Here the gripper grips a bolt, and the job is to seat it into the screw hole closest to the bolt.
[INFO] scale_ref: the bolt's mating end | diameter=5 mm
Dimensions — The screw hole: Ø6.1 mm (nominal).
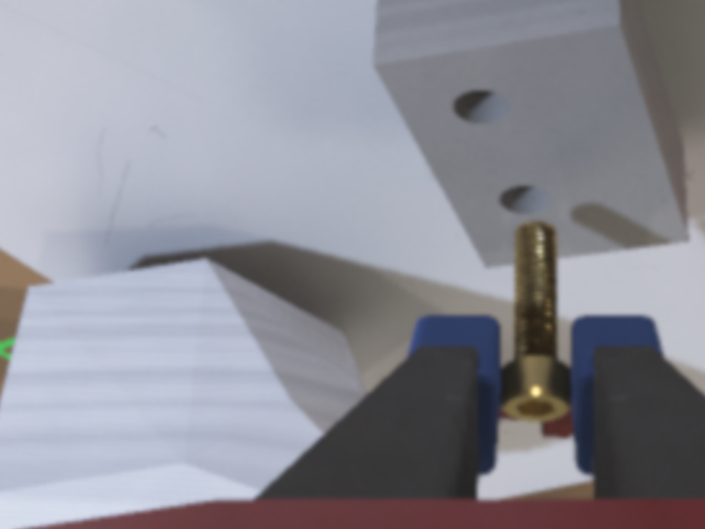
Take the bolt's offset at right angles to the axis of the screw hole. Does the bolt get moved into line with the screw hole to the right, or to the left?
left
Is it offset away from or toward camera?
Toward
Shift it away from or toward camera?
Away
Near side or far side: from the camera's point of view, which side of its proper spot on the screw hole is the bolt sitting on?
Near side
